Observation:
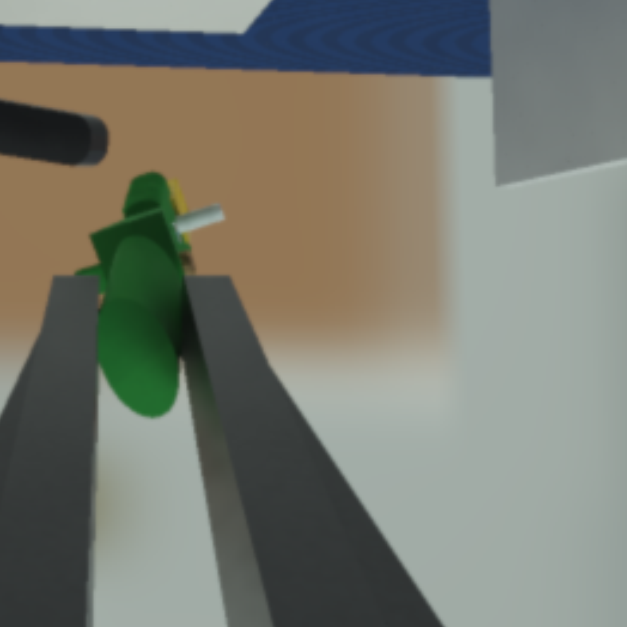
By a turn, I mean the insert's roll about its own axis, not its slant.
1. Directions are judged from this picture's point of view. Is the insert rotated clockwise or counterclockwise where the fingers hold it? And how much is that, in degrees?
20° counterclockwise

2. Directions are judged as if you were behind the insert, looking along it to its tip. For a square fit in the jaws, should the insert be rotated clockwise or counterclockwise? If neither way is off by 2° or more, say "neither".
Clockwise

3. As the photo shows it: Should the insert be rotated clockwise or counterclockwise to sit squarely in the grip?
Clockwise
